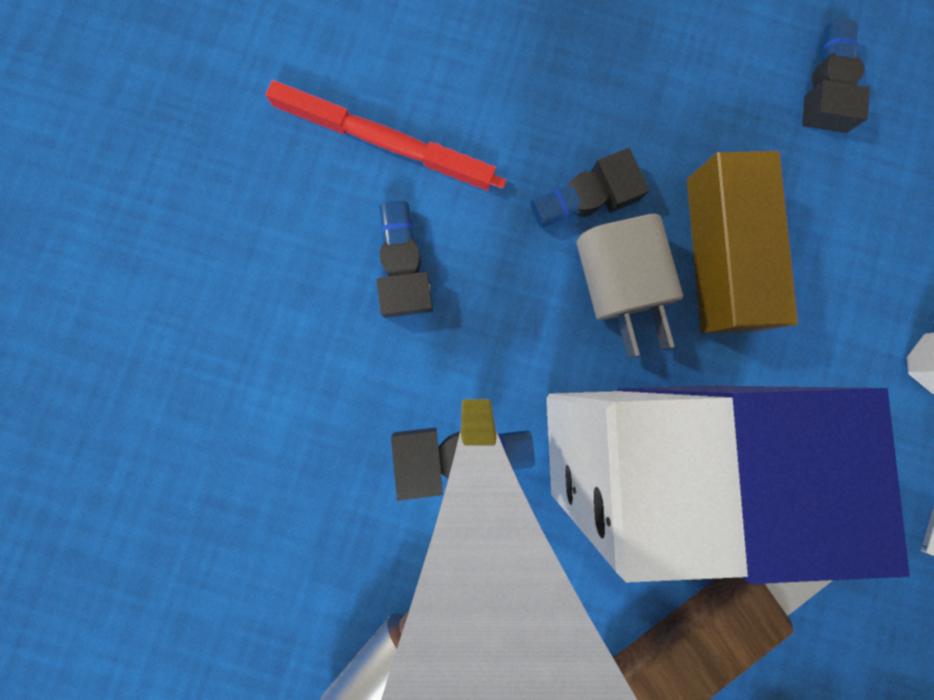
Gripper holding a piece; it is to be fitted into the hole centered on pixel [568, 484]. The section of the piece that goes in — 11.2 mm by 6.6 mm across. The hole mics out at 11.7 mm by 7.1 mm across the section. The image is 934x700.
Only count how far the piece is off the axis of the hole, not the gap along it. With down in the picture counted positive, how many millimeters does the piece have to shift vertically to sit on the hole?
11 mm
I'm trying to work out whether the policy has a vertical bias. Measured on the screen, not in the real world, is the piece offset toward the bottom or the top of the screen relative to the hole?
Top
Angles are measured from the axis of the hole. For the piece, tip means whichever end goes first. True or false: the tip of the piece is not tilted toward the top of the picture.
False
